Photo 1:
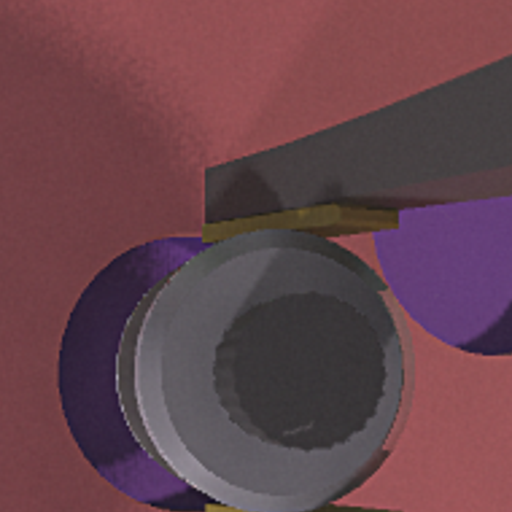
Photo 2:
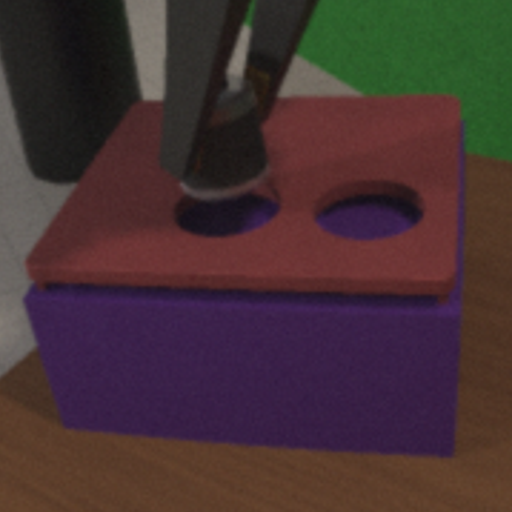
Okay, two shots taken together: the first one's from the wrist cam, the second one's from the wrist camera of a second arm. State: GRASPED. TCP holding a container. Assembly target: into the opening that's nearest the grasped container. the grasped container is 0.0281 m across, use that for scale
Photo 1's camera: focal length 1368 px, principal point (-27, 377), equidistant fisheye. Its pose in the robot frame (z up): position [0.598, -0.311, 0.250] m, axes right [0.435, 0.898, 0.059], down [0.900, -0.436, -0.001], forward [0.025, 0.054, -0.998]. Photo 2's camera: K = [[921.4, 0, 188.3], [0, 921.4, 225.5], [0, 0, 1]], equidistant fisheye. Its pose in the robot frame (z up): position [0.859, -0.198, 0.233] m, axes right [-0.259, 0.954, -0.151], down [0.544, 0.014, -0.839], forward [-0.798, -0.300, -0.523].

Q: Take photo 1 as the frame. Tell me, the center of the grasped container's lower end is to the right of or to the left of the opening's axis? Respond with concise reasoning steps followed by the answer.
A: Leading end at (231, 372), opening at (197, 373)
Gap along the axis ≈ 9.6 mm
Pushed straight in, it lands at (212, 373)
Its miss has a component of 14.7 px right
Scale that way ≈ 7.67 px/mm
Offset = 14.7 / 7.67 = 1.9 mm
So: Right
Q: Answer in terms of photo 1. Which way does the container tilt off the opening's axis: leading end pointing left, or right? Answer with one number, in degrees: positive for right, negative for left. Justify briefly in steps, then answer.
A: Leading end at (231, 372)
30 mm back along its center line: (279, 371)
If it were straight, that would be at (305, 371)
The difference has a component of 25.3 px left
At about 9.67 px/mm, that's 25.3 / 9.67 = 2.6 mm
Its tail end leans asin(2.6 / 30) = 5° that way, so its leading end points right
So: 5
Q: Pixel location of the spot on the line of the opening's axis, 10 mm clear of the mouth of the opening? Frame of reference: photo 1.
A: (216, 372)
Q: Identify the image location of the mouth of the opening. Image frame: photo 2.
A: (226, 206)
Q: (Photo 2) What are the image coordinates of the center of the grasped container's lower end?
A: (227, 182)
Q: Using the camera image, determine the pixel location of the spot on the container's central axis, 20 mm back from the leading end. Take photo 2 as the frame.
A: (214, 125)
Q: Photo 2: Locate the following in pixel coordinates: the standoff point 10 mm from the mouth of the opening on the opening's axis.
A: (222, 180)
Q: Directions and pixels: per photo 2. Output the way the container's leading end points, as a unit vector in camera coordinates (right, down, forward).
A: [0.22, 0.86, 0.47]
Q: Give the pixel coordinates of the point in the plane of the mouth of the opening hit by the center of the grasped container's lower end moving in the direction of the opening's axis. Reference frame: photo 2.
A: (231, 208)
